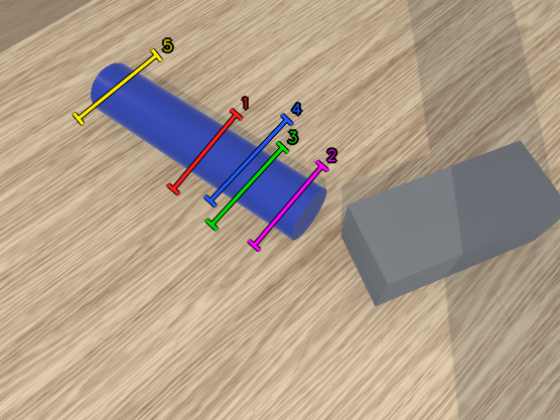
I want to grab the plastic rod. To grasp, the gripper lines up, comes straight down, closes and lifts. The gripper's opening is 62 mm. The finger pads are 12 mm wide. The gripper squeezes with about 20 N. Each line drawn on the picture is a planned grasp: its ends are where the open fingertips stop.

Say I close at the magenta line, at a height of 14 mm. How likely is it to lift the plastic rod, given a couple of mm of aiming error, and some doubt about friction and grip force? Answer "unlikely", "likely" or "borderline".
likely
